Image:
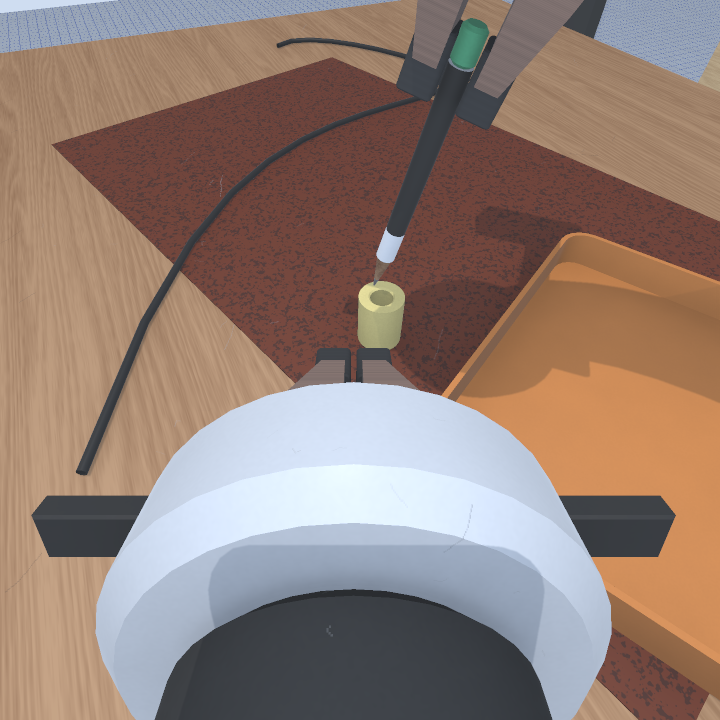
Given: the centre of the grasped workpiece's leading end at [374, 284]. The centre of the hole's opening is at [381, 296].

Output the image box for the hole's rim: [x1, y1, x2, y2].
[370, 288, 393, 304]
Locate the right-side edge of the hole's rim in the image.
[393, 297]
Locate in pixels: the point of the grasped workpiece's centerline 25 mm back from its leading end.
[391, 240]
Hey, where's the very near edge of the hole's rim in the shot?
[381, 304]
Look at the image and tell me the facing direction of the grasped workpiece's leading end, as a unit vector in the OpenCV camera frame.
[-0.23, 0.55, 0.80]
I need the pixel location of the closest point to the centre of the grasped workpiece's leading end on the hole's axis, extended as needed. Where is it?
[384, 265]
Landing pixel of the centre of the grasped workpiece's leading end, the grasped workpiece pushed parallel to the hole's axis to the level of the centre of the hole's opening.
[372, 315]
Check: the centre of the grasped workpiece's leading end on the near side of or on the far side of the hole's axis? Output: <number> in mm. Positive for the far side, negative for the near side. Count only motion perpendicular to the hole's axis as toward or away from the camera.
-12.6
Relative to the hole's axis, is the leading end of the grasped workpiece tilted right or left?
left
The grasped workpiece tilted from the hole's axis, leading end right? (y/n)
no
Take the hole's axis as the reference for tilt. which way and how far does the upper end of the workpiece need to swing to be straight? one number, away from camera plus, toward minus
+5°
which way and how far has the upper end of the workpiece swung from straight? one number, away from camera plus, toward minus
-5°
